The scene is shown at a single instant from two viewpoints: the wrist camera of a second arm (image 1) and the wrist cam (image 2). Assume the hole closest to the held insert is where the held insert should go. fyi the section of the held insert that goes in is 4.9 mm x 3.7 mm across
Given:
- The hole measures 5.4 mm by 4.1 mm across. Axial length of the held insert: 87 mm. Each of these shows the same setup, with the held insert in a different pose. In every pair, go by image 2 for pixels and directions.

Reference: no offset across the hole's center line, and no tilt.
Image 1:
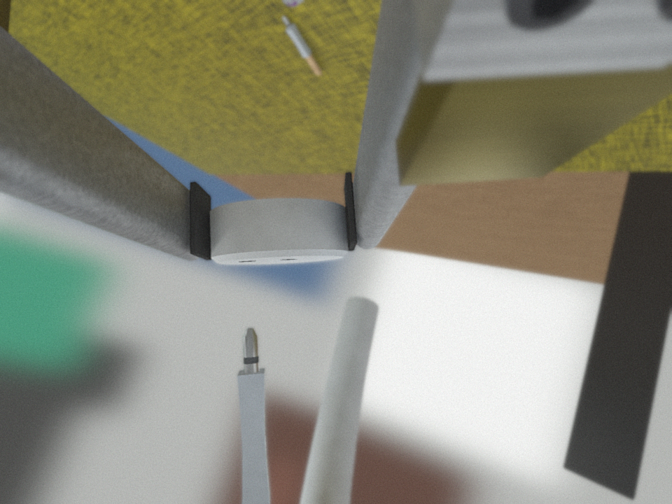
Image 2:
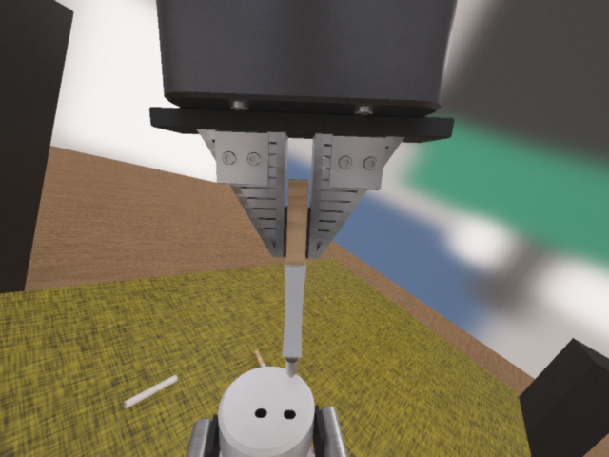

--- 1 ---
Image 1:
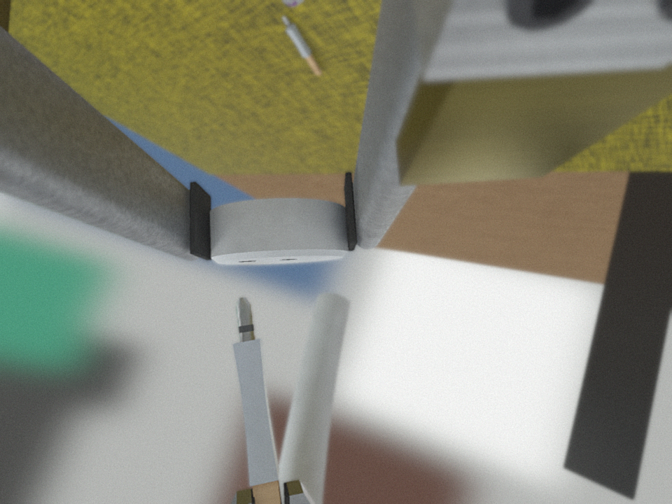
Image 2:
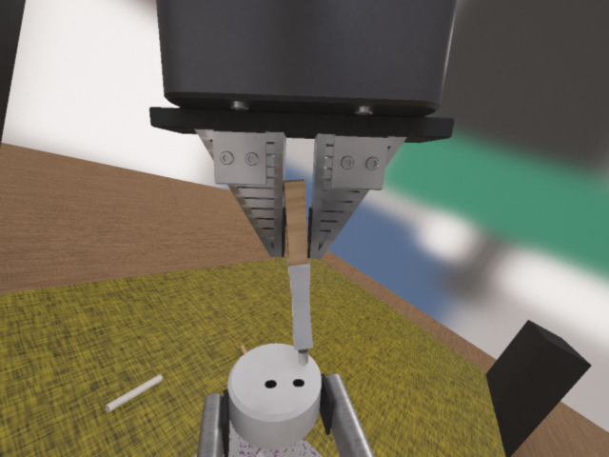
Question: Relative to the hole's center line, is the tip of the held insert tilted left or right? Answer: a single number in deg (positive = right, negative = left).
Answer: 4.6
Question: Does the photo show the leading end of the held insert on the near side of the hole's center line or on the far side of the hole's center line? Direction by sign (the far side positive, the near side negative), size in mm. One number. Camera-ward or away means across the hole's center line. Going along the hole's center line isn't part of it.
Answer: -0.8
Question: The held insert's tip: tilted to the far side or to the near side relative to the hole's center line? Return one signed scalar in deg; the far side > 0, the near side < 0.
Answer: 6.5
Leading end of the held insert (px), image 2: x=303, y=364
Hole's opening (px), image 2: x=298, y=382

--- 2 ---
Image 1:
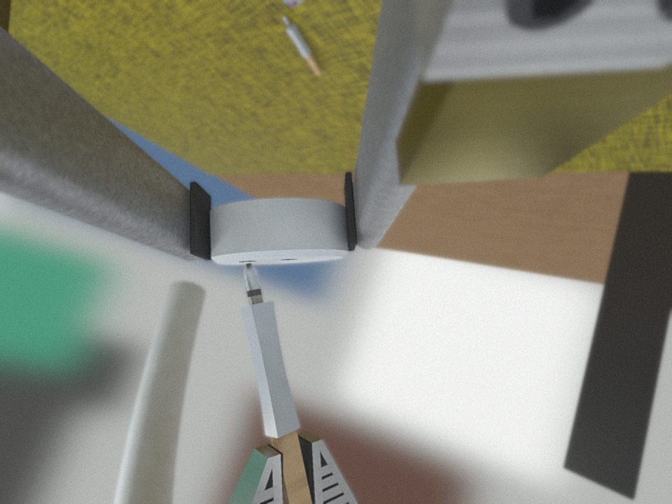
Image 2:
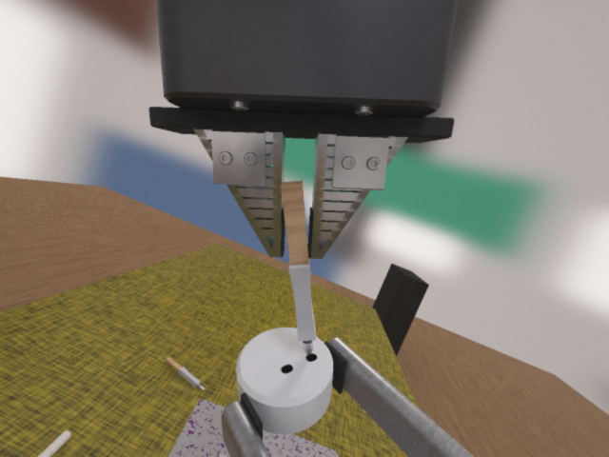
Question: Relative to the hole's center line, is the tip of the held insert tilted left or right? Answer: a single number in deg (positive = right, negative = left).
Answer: 4.8
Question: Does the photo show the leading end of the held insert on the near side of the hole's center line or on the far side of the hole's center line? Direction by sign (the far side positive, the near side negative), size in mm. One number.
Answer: 2.0
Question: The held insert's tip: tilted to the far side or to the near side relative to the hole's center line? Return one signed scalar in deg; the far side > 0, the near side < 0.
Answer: 9.9
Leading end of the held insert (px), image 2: x=308, y=352
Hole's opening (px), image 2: x=311, y=357

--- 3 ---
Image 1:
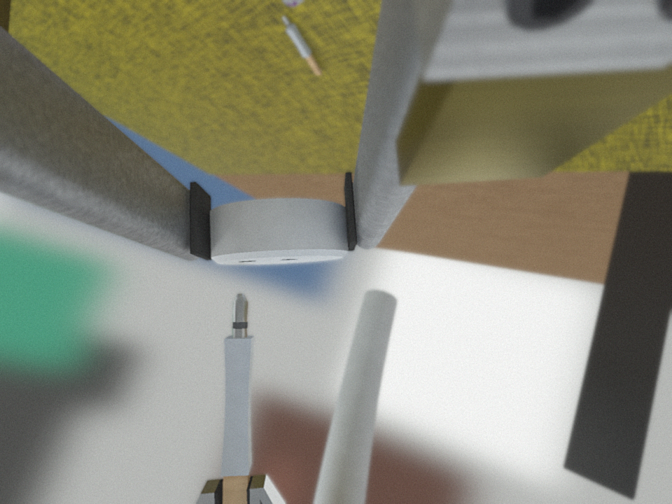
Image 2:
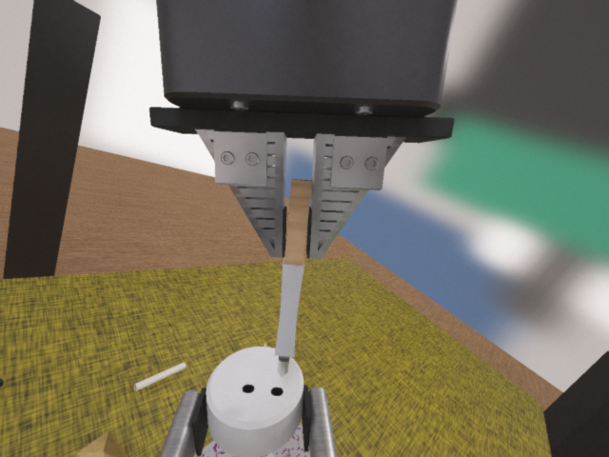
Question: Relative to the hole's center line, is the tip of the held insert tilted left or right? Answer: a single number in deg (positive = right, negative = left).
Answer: -3.3
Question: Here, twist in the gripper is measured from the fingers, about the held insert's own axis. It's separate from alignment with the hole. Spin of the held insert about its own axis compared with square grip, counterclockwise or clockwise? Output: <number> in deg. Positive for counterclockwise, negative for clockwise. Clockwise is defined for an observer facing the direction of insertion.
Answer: 0.0
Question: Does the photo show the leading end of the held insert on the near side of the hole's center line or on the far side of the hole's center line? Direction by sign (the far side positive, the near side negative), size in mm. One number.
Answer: -1.2
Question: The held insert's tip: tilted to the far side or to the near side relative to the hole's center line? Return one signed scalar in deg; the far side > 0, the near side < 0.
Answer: 0.3
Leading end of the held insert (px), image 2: x=282, y=375
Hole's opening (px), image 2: x=277, y=391
